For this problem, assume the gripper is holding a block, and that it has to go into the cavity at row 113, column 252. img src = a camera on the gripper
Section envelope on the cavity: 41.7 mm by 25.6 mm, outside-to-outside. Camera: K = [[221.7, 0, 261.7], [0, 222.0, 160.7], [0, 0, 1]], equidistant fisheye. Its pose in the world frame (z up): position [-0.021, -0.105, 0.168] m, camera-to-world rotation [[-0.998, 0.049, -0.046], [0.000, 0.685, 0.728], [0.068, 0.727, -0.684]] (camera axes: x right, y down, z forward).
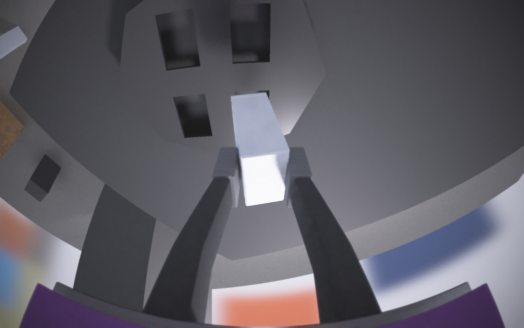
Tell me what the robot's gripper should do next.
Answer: Tilt the block's tail end 7 degrees to the left, pivoting on its leading end. Move the block 2.6 mm to the right and 19.8 mm further from the camera. Then push it straight in.
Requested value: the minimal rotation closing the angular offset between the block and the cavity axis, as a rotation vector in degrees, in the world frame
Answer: [0, 7, 0]
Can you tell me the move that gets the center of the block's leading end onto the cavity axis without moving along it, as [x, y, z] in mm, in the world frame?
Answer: [-2.8, 19.7, 0.0]
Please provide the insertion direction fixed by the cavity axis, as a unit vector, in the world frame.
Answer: [0.00, 0.00, -1.00]
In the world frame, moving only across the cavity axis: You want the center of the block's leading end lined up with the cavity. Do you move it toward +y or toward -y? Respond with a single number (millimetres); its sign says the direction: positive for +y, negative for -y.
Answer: +19.7
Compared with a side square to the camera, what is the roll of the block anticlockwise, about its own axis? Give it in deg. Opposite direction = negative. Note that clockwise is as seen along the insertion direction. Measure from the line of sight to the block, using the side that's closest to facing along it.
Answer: -9
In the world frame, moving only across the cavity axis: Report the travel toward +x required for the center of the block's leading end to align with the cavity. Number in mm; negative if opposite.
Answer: -2.8
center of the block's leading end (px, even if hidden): [249, 119]
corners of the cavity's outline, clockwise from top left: [234, 91], [269, 90], [268, 133], [238, 134]
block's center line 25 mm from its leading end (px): [256, 145]
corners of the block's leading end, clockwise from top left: [232, 96], [264, 93], [264, 138], [236, 142]
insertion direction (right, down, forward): [-0.07, -0.73, 0.68]
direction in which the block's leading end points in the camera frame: [-0.19, -0.71, 0.67]
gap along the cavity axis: 34.4 mm
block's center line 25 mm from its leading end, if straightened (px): [250, 146]
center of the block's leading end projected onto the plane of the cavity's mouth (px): [248, 92]
